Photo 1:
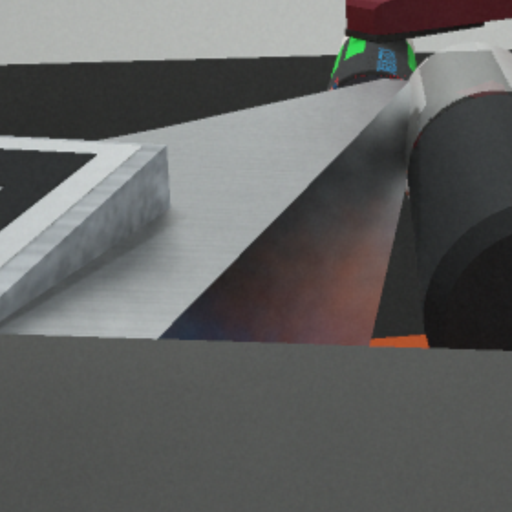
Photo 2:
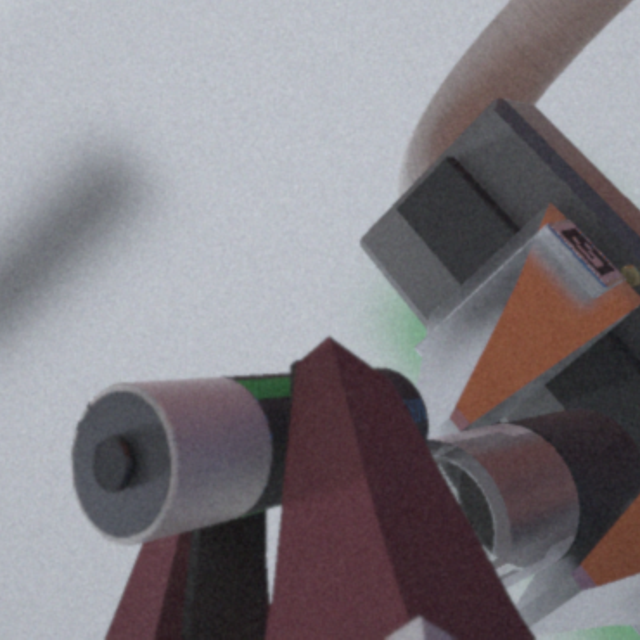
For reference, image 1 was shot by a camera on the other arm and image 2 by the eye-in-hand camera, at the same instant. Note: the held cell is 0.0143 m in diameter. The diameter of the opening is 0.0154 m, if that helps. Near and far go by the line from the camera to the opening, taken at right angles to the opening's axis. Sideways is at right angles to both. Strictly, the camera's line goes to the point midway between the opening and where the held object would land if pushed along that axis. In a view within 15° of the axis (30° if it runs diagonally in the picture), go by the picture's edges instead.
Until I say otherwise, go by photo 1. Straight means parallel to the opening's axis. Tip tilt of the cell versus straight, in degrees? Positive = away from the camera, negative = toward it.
-4°
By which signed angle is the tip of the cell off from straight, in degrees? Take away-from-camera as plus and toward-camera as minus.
-4°
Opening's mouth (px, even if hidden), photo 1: [471, 110]
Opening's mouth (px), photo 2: [438, 521]
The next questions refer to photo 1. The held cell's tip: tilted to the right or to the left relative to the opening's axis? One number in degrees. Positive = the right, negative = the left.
-1
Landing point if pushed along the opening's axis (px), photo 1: [372, 122]
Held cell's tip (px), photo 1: [372, 118]
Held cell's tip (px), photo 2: [383, 420]
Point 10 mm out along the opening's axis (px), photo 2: [396, 536]
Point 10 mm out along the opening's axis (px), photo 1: [464, 88]
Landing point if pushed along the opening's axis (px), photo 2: [389, 419]
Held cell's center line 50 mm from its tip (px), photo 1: [378, 49]
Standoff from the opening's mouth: 1.5 mm
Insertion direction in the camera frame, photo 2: [0.65, 0.16, 0.74]
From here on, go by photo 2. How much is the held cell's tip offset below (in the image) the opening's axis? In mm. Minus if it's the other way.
-13.9
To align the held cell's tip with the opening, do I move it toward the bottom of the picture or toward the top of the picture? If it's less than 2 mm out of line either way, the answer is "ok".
Down
